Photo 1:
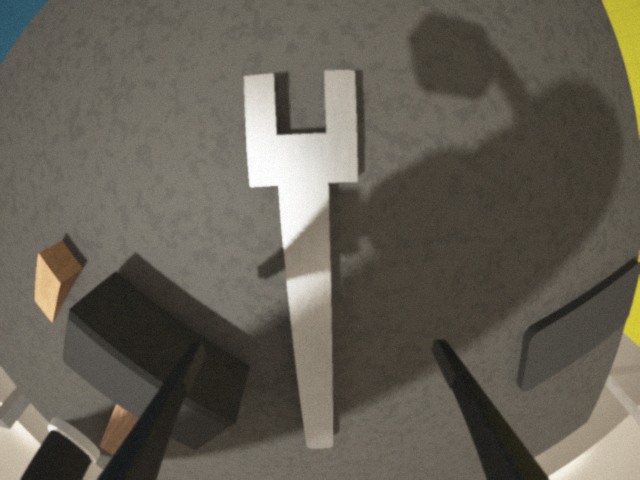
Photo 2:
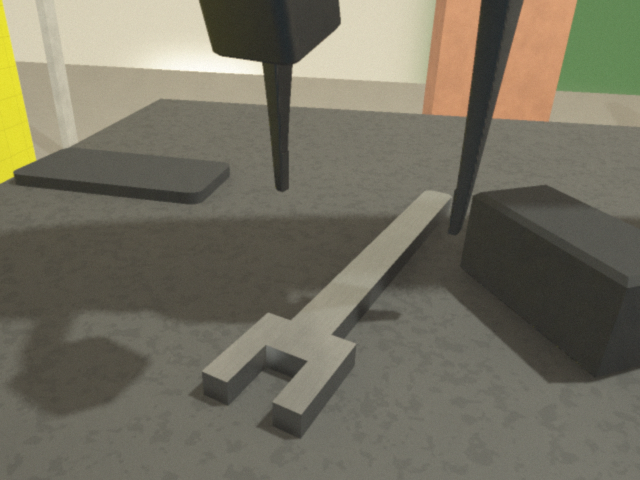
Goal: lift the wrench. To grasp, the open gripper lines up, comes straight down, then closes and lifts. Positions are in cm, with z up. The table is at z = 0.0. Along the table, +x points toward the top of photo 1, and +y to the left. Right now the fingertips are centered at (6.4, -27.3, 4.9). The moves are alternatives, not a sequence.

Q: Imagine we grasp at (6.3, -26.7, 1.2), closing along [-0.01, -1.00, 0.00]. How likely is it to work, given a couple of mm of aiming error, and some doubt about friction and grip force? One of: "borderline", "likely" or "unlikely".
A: borderline

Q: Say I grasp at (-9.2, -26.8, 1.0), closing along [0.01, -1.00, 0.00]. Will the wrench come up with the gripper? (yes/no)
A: no

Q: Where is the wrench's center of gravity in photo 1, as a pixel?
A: (310, 308)

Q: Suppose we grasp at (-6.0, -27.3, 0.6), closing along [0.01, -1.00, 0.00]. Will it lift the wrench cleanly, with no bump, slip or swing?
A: No
